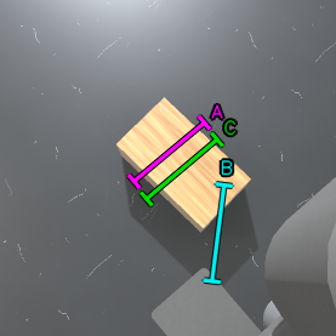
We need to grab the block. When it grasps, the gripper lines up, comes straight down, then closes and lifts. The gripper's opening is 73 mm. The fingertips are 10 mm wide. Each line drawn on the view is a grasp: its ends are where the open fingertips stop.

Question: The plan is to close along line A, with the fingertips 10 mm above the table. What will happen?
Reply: It's held firmly, and lifts cleanly.
